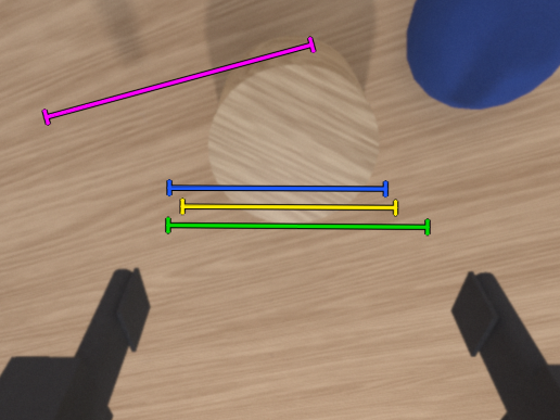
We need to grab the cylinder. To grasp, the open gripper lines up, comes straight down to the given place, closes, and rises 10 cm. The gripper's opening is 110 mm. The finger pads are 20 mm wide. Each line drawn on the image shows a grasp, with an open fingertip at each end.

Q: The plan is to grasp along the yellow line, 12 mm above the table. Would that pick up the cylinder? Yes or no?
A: No
